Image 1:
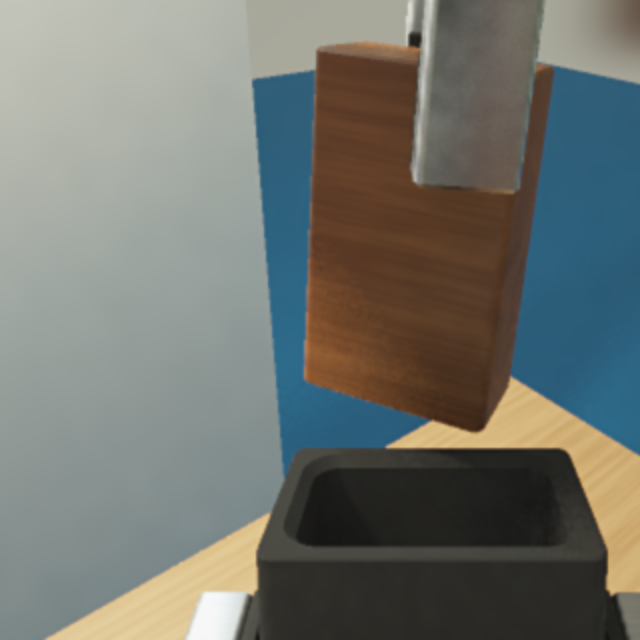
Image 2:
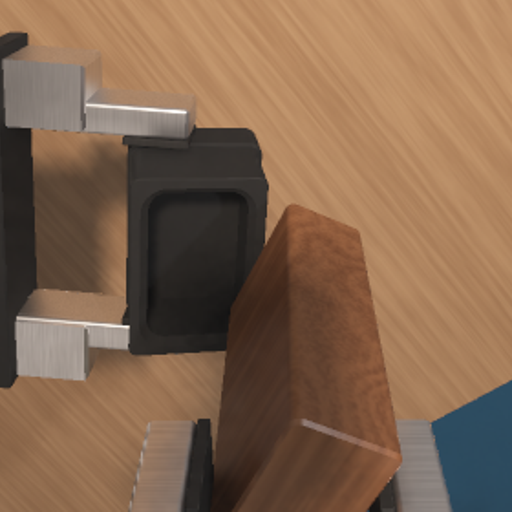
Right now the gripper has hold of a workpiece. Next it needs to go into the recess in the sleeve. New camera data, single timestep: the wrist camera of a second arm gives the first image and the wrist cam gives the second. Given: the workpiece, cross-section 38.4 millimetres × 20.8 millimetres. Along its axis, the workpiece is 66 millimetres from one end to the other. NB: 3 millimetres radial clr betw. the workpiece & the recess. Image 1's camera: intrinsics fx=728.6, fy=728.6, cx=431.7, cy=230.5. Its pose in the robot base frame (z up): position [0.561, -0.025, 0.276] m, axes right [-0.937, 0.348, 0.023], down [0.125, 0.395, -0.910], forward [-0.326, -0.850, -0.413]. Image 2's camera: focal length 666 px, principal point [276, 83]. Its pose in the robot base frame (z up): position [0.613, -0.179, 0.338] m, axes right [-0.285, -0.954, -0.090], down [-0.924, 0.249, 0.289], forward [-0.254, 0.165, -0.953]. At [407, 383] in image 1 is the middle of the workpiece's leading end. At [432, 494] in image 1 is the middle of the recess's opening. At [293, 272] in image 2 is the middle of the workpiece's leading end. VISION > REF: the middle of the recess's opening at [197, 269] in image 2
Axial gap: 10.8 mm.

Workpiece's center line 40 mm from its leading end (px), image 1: [424, 198]
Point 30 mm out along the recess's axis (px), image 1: [432, 329]
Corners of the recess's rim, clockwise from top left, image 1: [317, 458], [547, 458], [574, 539], [290, 539]
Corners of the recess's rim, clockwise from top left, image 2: [148, 196], [250, 194], [241, 336], [146, 341]
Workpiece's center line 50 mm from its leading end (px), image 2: [297, 433]
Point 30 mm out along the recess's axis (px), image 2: [204, 340]
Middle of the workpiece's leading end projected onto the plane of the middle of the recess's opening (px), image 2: [286, 250]
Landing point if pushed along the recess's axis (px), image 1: [407, 433]
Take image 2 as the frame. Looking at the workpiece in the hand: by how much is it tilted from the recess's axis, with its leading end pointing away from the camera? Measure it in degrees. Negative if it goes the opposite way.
-3
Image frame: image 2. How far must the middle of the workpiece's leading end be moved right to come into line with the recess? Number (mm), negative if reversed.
-24.9
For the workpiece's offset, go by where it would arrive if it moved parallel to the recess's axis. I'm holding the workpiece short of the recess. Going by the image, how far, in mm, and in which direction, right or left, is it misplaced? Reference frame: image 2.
24.9 mm, right
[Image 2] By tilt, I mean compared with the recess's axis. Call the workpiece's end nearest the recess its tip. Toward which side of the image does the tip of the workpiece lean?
Right
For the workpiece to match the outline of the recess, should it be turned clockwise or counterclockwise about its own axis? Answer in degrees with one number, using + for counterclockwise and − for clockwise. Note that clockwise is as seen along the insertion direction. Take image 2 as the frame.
21
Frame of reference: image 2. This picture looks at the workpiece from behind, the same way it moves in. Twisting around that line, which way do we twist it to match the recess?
Counterclockwise.
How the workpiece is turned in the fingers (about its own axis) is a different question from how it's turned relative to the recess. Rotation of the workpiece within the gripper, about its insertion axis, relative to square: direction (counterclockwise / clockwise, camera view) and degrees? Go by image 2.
clockwise, 26°
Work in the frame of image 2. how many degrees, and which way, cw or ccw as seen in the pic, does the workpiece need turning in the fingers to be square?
26° ccw
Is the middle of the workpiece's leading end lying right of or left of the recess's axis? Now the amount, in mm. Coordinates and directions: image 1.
Left, 4.6 mm
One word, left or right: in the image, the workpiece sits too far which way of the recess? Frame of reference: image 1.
left
